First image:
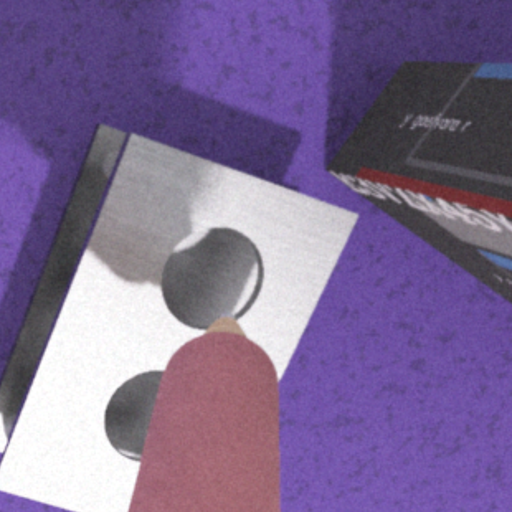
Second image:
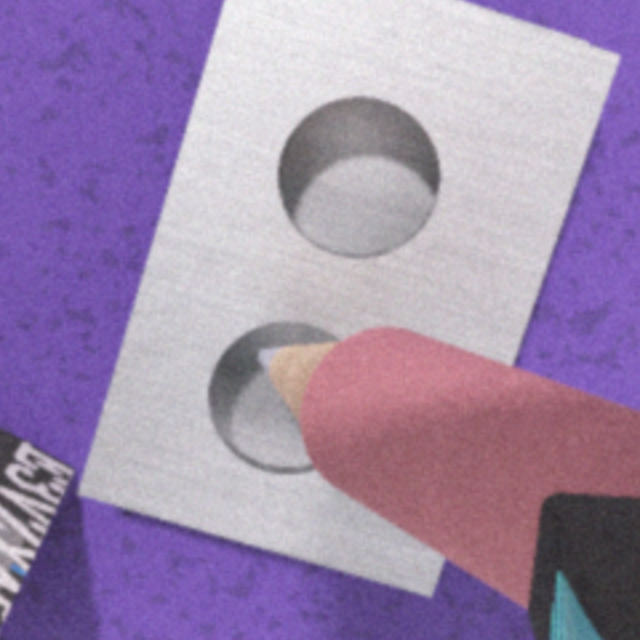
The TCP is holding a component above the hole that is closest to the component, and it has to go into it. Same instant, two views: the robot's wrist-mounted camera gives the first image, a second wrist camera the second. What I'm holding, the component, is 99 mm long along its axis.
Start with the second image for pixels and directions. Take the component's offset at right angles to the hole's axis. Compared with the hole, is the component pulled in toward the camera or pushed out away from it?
Pulled in

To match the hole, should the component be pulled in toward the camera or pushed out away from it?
Pushed out

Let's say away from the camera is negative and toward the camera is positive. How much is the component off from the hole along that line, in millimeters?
+5.1 mm

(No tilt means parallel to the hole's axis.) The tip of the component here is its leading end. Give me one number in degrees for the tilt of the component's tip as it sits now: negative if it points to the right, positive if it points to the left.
+20°

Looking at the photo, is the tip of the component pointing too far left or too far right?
It's pointing too far left.

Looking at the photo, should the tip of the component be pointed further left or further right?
It should be pointed further right.

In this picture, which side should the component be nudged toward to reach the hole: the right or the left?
It should be nudged toward the right.

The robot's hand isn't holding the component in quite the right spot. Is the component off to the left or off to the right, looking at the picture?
It's off to the left.

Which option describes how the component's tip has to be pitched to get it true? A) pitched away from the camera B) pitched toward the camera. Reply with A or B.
B

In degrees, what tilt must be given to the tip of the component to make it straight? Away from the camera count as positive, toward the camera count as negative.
-7°

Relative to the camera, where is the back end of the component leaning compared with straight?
Toward the camera
